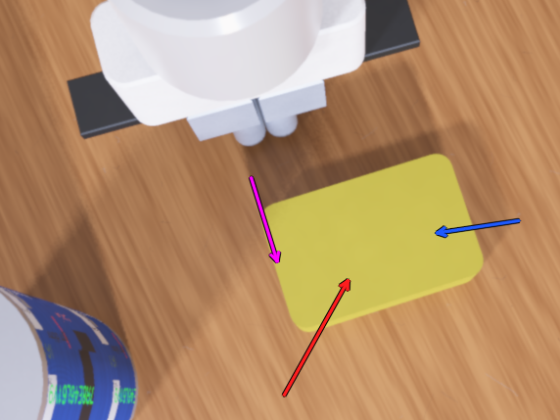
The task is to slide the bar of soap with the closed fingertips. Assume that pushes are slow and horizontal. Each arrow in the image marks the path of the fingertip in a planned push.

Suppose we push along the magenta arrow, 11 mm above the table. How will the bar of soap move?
It slides, and turns counterclockwise by about 25° (seen from above).
